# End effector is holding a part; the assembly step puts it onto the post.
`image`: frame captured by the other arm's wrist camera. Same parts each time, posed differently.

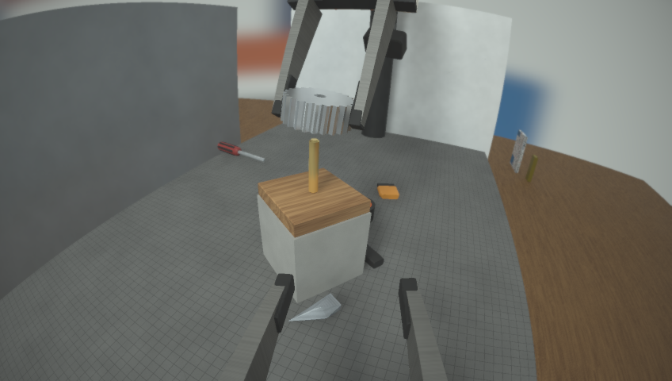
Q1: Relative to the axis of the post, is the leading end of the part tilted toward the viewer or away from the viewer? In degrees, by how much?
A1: 3° away

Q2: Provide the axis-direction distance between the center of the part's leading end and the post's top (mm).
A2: 14.3

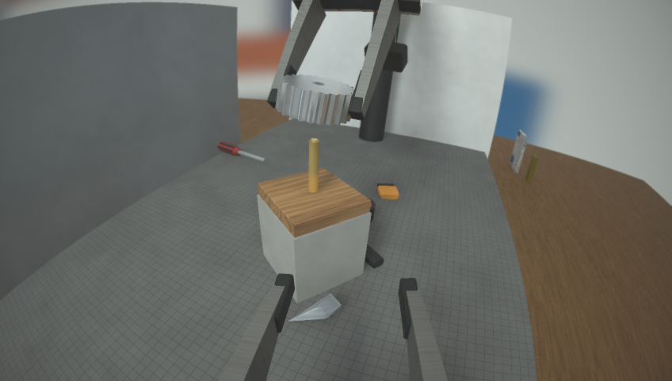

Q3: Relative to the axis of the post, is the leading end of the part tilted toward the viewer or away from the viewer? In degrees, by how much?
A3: 5° away

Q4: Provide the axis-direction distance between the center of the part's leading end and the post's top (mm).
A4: 25.1
